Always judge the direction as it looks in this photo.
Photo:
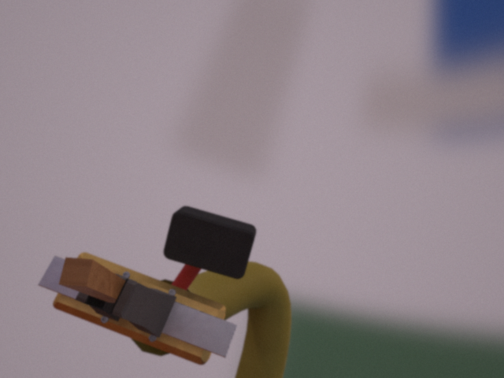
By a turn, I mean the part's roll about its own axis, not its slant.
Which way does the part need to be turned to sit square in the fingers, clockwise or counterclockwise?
clockwise

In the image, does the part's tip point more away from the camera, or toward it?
toward

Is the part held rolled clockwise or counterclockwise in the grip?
counterclockwise
